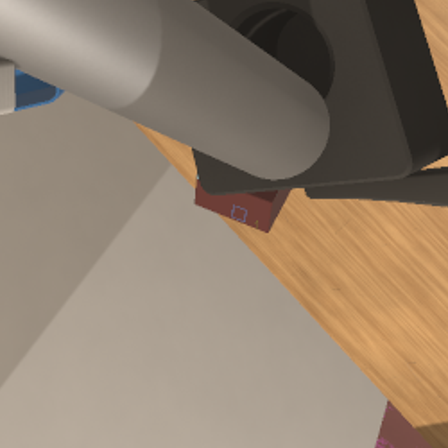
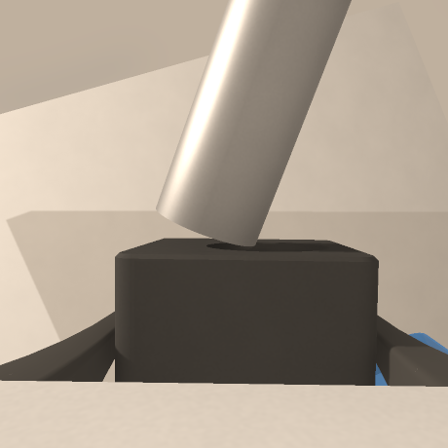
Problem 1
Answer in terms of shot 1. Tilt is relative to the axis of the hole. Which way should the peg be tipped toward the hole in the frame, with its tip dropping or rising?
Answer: rising

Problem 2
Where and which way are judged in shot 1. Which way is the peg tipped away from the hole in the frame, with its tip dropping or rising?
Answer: dropping

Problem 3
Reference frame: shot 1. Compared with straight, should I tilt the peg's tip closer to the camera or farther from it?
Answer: Closer to the camera.

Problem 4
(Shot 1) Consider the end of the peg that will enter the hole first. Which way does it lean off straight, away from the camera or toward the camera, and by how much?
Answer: Away from the camera, 7°

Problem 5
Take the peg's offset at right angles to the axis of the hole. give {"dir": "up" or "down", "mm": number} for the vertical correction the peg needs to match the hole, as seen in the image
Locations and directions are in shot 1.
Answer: {"dir": "up", "mm": 18.2}

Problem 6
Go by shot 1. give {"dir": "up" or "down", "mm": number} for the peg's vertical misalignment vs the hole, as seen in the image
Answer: {"dir": "down", "mm": 18.2}
